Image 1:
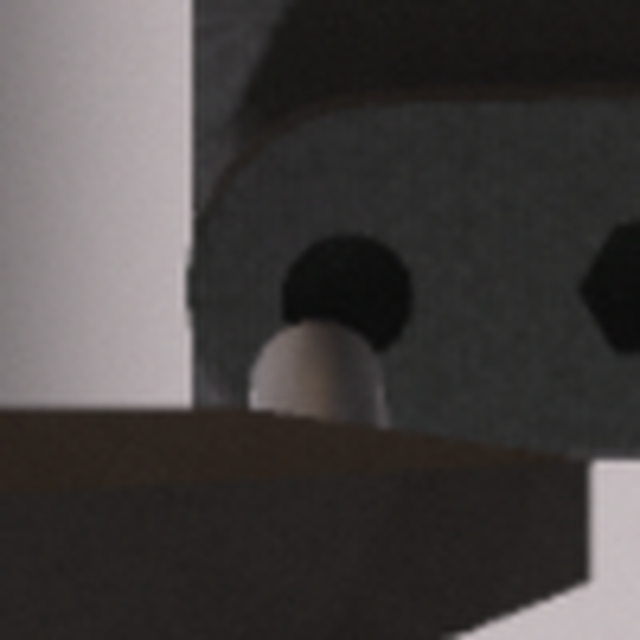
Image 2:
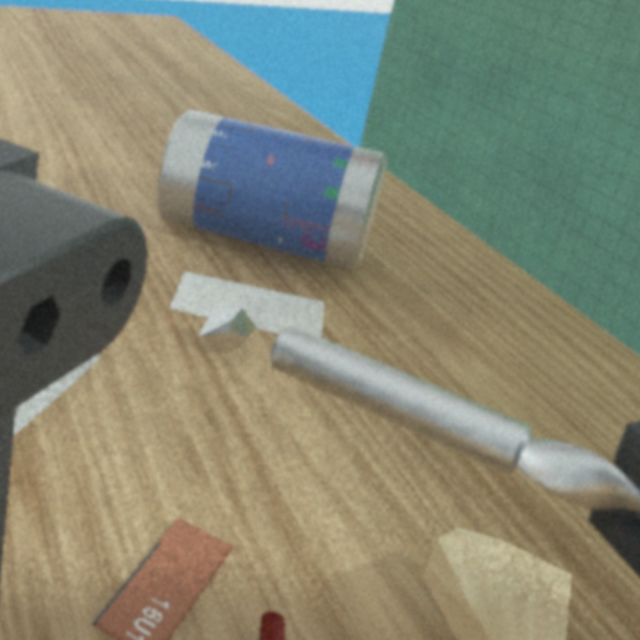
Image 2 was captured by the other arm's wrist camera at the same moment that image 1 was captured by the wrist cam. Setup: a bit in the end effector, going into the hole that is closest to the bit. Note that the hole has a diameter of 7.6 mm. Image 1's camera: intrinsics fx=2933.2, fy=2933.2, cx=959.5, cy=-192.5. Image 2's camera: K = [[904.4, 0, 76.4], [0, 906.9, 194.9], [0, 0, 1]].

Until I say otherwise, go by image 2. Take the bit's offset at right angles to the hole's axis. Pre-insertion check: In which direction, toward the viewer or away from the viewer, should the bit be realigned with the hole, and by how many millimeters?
Toward the viewer, 1.7 mm
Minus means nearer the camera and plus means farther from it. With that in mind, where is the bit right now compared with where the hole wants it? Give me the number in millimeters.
+1.7 mm
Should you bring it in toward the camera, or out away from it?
In toward the camera
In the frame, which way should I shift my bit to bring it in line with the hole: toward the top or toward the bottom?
bottom
